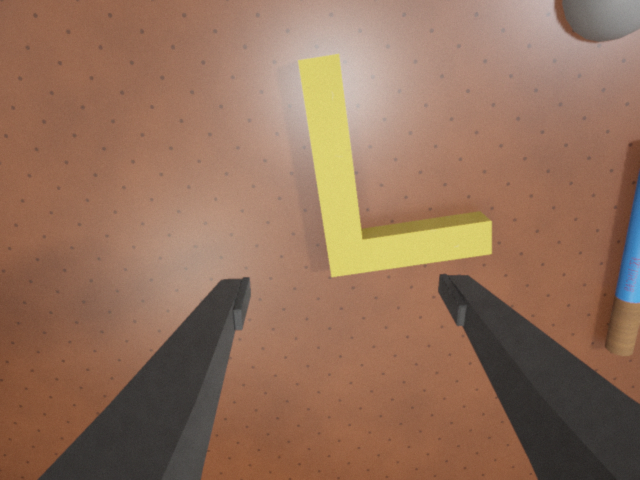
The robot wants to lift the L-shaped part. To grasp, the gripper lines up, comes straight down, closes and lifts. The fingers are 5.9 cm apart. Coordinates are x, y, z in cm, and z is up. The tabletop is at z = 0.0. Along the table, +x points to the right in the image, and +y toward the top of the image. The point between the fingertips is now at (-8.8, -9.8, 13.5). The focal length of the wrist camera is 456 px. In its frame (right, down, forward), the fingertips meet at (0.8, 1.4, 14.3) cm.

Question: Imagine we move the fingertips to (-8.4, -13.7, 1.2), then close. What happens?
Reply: A finger hits the L-shaped part on the way in.

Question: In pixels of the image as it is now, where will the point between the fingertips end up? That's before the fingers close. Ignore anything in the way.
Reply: (335, 249)

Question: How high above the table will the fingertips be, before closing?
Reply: 1.2 cm
